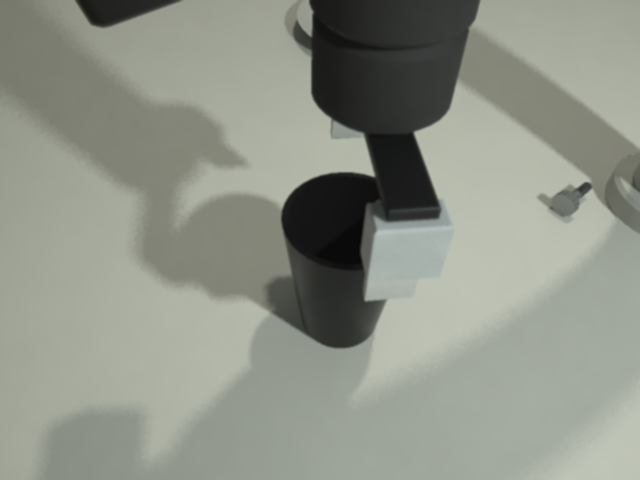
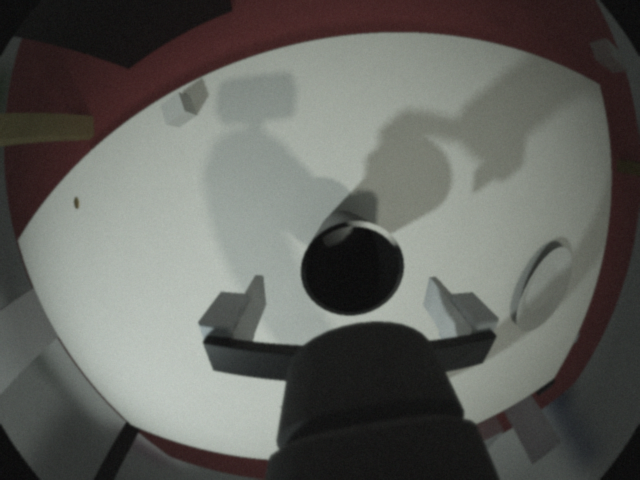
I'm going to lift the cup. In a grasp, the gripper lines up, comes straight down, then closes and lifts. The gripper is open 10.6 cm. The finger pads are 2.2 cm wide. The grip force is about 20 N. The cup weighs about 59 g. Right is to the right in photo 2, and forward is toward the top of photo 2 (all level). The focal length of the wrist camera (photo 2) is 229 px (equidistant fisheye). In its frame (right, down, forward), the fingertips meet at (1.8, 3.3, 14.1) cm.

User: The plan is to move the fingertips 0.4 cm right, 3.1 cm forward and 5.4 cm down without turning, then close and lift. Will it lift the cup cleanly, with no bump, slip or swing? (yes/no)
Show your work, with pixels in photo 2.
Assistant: Open fingertips: (283, 222) and (410, 226)
Their height above the table: 5.0 cm
Way in: clear.
The fingers overlap it by 4.2 cm from their tips.
Width at the pads: 6.5 cm
Once gripped, the pads press on it about 20° from head-on.
Weight: about 59 g
Center of mass: (347, 248), 2.5 cm horizontally from the middle of where it's gripped
The pads can hold that.
Answer: yes

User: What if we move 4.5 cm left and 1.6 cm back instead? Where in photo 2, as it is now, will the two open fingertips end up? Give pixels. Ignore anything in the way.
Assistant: (208, 304) and (358, 313)

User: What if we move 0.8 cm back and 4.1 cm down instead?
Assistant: (277, 273) and (405, 274)

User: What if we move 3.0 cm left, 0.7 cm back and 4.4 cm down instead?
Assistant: (244, 269) and (370, 273)

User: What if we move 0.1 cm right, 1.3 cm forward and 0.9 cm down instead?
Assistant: (268, 265) and (425, 267)
